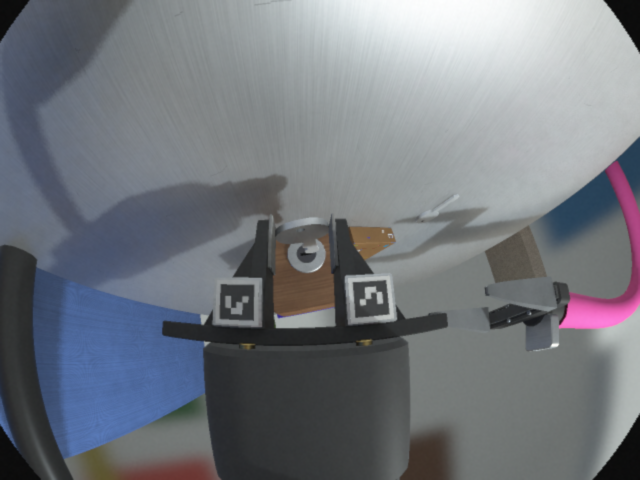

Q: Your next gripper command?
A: Swing the grasped item's back end 8 degrees right and 7 degrees farther from the camera, pivoting on its leading end. Move the grasped item 4 mm left and 6 mm farther from the camera. Then guide it straight in.
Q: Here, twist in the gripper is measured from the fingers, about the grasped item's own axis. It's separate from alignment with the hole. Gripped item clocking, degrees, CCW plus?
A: +9°
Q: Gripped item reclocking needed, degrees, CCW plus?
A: -9°
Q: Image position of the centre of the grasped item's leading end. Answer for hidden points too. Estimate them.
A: (312, 251)
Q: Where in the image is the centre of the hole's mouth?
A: (306, 253)
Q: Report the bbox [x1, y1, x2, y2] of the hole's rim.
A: [300, 251, 312, 256]
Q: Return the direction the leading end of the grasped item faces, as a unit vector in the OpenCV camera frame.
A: [0.09, 0.29, 0.95]
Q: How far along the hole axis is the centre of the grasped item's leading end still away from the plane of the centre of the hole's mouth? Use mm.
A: 24 mm
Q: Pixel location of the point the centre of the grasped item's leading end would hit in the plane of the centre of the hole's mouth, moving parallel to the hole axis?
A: (311, 262)
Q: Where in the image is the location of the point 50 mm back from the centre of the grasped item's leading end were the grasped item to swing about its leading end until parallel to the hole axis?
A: (316, 213)
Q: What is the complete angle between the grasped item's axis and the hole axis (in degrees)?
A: 10 degrees
